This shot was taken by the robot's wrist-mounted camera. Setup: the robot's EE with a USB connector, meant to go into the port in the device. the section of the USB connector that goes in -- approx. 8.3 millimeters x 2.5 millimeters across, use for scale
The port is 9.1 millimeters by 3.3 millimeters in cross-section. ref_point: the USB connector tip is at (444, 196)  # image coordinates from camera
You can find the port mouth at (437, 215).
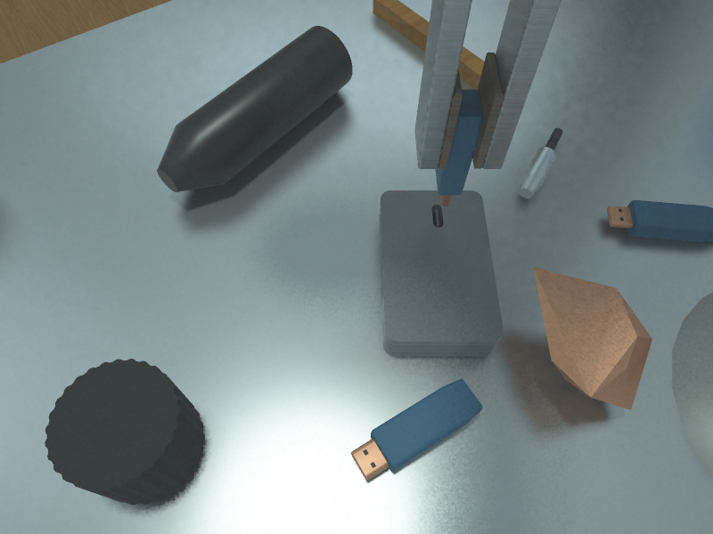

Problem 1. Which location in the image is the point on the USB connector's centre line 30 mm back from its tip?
(463, 122)
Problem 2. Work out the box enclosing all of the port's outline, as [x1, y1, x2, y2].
[431, 204, 443, 227]
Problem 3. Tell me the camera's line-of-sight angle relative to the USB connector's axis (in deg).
40 degrees
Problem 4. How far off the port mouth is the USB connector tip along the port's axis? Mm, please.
9.4 mm
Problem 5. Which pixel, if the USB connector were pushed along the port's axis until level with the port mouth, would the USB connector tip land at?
(439, 214)
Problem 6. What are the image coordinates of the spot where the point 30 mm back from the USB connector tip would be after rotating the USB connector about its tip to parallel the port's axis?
(462, 122)
